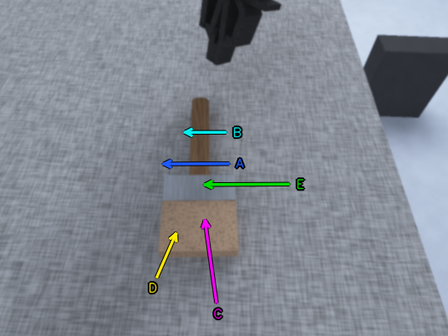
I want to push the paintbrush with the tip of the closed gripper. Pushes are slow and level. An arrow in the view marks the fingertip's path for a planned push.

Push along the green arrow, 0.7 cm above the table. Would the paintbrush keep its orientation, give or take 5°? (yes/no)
yes
